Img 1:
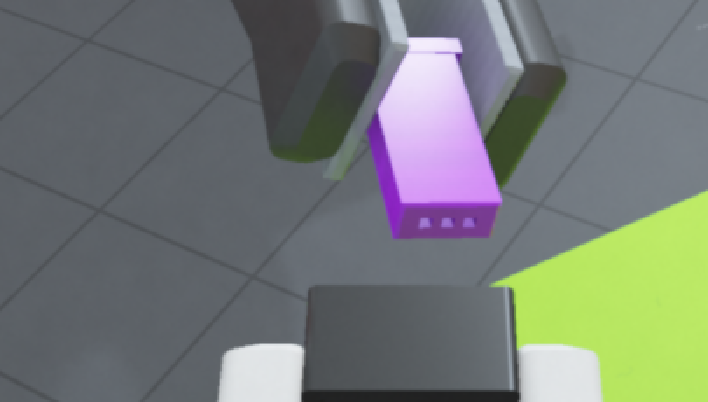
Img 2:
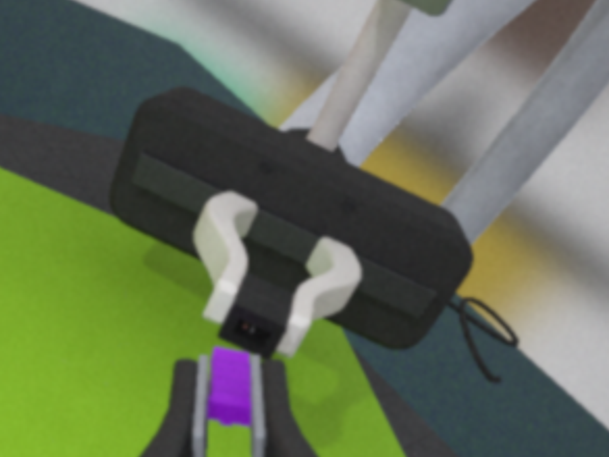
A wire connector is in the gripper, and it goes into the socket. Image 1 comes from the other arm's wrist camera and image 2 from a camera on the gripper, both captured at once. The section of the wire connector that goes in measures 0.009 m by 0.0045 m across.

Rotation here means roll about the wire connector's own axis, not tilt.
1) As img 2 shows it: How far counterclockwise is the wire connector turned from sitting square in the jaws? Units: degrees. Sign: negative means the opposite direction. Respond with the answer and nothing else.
-13.0

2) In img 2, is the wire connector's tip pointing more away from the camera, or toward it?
away
